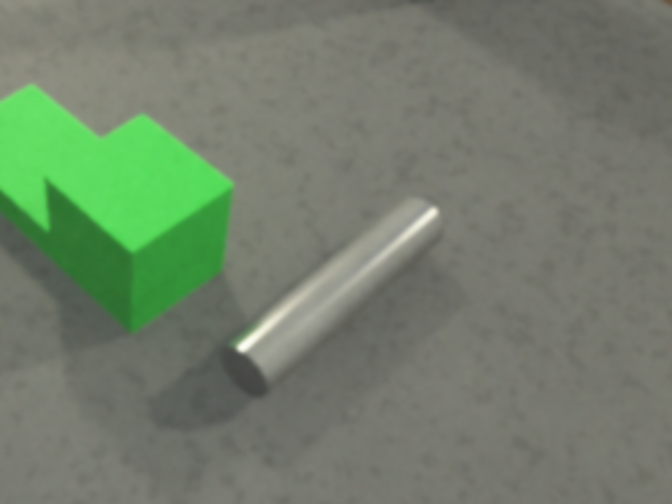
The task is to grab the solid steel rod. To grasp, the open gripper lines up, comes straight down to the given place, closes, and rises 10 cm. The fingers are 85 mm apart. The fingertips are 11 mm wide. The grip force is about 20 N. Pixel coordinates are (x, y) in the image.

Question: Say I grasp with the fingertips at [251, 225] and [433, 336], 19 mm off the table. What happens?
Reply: It slips out of the fingers as they lift.
